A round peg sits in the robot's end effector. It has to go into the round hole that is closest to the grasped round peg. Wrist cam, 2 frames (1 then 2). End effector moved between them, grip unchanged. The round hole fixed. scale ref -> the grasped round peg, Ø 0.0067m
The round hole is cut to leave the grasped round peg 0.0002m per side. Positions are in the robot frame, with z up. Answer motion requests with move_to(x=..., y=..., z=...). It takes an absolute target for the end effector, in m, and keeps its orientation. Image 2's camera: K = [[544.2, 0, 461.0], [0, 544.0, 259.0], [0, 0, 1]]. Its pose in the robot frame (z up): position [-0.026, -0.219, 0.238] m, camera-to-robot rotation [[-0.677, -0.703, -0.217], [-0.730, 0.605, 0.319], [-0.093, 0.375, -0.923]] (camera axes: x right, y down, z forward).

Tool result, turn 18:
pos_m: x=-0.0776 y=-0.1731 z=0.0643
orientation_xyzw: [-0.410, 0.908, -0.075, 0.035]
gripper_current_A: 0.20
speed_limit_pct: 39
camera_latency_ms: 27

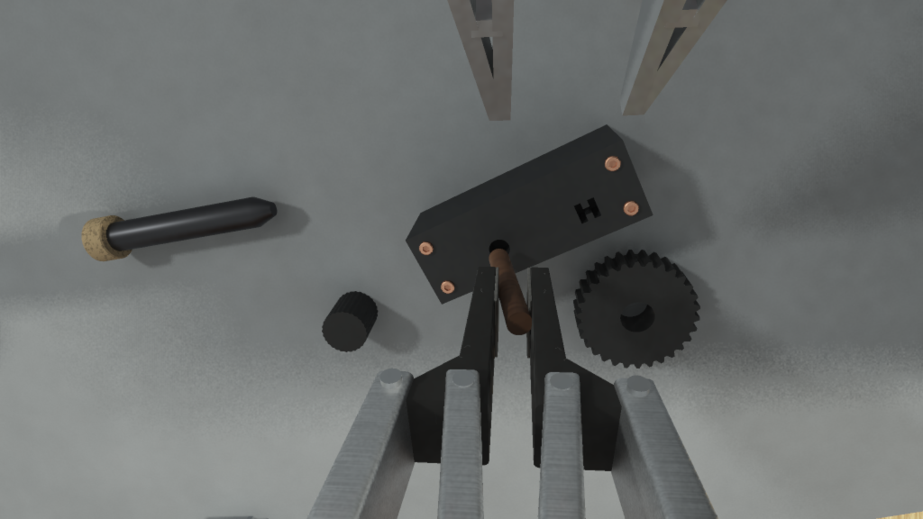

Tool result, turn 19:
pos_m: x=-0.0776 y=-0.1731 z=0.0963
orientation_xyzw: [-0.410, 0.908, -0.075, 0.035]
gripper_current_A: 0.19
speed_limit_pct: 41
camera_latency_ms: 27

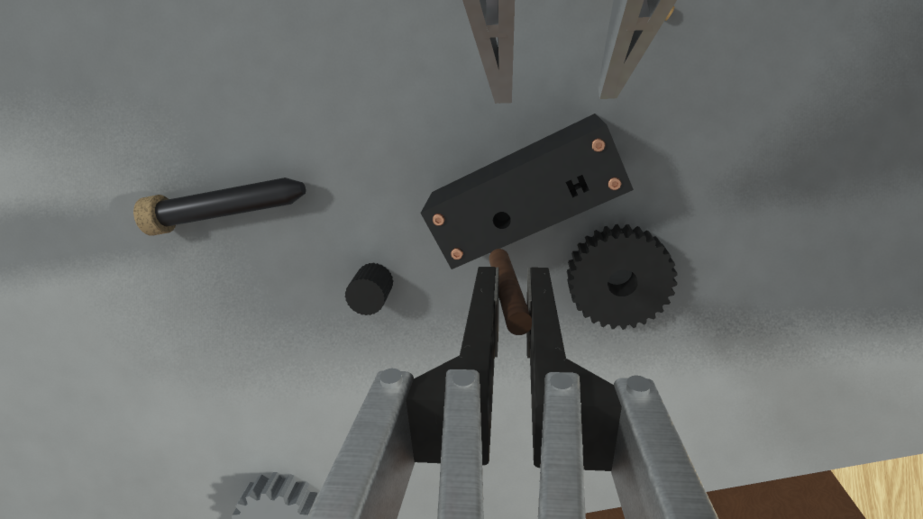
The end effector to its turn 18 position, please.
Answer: move_to(x=-0.0776, y=-0.1731, z=0.0643)
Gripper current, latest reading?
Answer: 0.19 A
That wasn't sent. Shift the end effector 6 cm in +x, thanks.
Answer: move_to(x=-0.0176, y=-0.1731, z=0.0963)
